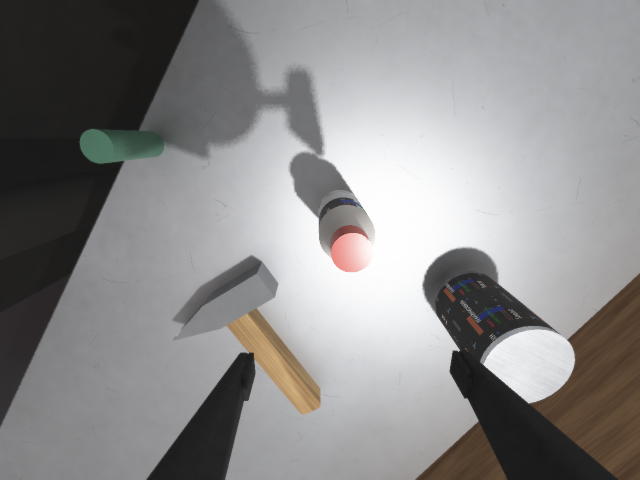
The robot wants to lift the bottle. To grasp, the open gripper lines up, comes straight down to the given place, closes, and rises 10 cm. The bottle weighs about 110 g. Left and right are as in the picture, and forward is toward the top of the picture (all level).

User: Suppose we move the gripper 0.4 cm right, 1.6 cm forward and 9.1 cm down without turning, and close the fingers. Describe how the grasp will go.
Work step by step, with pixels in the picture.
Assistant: Open fingertips: [285, 249] and [405, 248]
Their height above the table: 11.7 cm
Way in: clear.
The fingers overlap it by 0.6 cm from their tips.
Width at the pads: 2.7 cm
Once gripped, the pads press on it head-on.
Weight: about 110 g
Center of mass: [343, 224], 0.1 cm horizontally from the middle of where it's gripped
The pads can hold that.
Answer: It's held firmly, and lifts cleanly.
